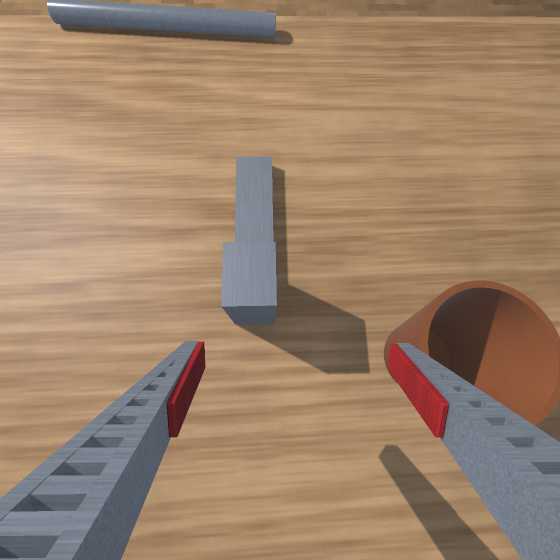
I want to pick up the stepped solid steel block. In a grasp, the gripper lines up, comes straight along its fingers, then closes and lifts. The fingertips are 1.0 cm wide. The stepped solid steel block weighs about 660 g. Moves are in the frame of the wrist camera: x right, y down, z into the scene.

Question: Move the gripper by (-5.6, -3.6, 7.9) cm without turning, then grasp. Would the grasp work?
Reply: No.

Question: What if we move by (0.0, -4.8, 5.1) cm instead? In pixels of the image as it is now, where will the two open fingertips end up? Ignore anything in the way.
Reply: (228, 237) and (354, 240)

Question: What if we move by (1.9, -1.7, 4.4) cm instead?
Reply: (264, 297) and (395, 299)
